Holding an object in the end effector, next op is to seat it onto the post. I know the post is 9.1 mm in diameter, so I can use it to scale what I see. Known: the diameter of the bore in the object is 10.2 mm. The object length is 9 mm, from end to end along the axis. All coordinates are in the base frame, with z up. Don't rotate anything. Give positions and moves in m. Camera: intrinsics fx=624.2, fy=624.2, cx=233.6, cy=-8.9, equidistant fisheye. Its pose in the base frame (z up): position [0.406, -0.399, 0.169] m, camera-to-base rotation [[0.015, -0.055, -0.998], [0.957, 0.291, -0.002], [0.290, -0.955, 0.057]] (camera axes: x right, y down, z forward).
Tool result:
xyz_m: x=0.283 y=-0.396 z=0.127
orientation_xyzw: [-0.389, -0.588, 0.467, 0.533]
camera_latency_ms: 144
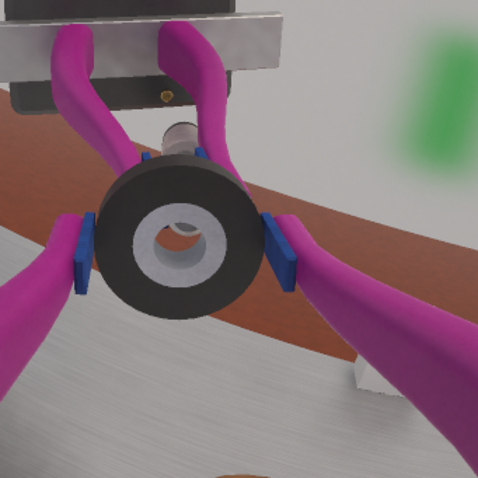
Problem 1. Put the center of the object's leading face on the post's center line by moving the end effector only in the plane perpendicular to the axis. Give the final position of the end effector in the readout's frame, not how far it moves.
x=0.283 y=-0.394 z=0.129
